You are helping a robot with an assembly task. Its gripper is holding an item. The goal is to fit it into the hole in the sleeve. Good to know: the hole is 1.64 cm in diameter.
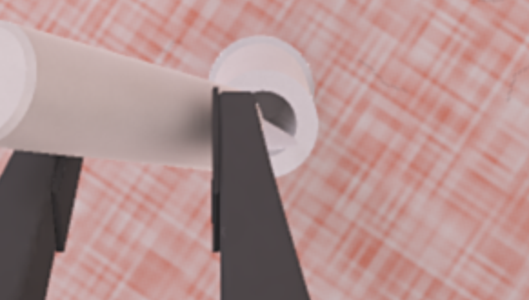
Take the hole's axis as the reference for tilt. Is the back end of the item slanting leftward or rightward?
It slants leftward.
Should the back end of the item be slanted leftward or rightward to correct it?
It should be slanted rightward.
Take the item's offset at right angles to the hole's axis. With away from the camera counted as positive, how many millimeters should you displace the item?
-5 mm
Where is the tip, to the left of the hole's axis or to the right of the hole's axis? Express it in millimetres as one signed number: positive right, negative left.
6
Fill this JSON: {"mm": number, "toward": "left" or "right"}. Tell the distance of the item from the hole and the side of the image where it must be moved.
{"mm": 6, "toward": "left"}
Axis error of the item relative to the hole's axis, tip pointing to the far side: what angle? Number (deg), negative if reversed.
23.6
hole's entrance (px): (263, 123)
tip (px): (293, 142)
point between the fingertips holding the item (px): (149, 113)
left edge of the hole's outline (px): (230, 128)
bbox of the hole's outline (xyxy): [230, 90, 296, 157]
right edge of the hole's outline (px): (296, 119)
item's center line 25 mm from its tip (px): (249, 133)
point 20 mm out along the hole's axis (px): (265, 147)
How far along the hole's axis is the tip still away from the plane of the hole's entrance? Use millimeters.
Unclear when looking along the axis: roughly 0 to 19 mm. A side view would help.
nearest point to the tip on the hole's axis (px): (263, 126)
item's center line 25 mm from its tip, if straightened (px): (299, 175)
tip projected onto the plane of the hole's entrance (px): (292, 139)
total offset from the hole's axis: 8 mm
